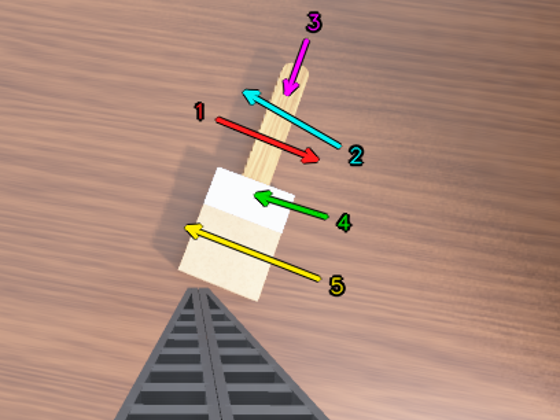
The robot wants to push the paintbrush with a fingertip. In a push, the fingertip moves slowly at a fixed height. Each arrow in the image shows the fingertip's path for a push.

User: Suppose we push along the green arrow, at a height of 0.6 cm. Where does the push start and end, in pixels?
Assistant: From (325, 216) to (257, 195)

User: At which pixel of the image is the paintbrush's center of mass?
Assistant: (250, 193)

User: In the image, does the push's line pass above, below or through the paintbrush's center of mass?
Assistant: Through it

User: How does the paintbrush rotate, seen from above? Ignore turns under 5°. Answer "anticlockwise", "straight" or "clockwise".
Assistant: straight
